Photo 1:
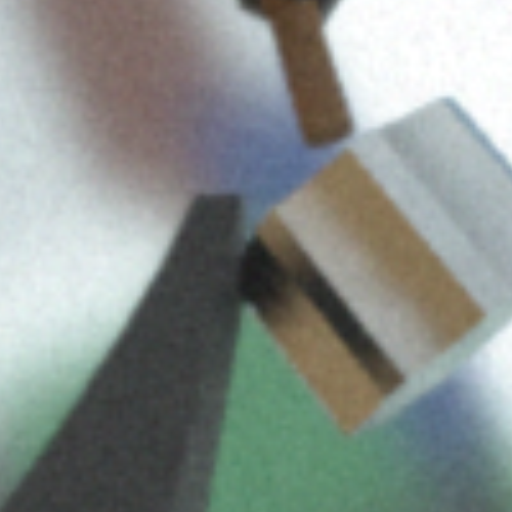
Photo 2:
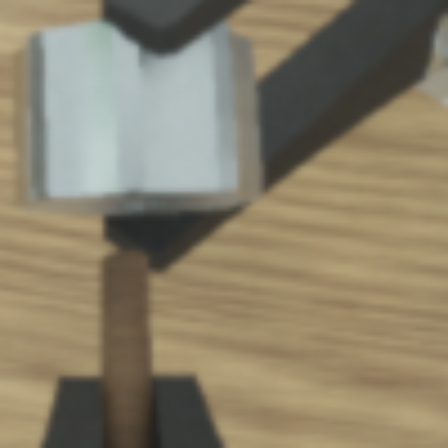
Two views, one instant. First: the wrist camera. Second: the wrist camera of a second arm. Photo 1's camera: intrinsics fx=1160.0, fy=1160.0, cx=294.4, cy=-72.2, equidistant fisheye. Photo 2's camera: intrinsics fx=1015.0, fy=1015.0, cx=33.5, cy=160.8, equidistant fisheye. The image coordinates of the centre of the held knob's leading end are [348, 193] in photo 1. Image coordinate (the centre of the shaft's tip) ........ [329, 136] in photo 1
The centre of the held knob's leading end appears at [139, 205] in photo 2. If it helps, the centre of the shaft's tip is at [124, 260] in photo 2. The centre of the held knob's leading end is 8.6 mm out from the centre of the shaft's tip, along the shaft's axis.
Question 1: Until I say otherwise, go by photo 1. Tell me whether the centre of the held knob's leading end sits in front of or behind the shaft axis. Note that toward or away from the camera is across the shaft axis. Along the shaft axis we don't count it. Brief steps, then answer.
Photo 1: leading end at [348, 193], shaft at [329, 136]
Photo 2: leading end at [139, 205], shaft at [124, 260]
Let g be the gap along the axis, d the offset away from photo 1's camera, and s the offset to the right in photo 1
s ≈ 0.2 mm
In photo 1 it looks 7.2 mm out along the axis: 0.94 g + 0.35 d = 7.2
In photo 2 it looks 2.4 mm across the axis (right is positive): -1.0 d + 0.1 s = 2.4
Solving: g = 8.5 mm, d = -2.4 mm
So: in front
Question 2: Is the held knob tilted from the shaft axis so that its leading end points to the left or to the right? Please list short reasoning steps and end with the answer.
Leading end at [348, 193]
20 mm back along its center line: [454, 323]
If it were straight, that would be at [397, 351]
The difference has a component of 62.6 px to the right
At about 8.78 px/mm, that's 62.6 / 8.78 = 7.1 mm
Its rear end leans asin(7.1 / 20) = 21° that way, so its leading end points to the left
So: left
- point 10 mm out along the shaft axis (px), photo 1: [352, 209]
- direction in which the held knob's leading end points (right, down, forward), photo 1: [-0.59, -0.68, 0.43]
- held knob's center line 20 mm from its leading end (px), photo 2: [133, 70]
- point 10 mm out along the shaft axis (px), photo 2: [122, 197]
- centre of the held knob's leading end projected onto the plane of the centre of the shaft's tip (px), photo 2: [141, 260]
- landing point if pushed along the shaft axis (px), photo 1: [329, 129]
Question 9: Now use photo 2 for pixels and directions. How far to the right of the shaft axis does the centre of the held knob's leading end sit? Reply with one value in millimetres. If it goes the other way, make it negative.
2.4
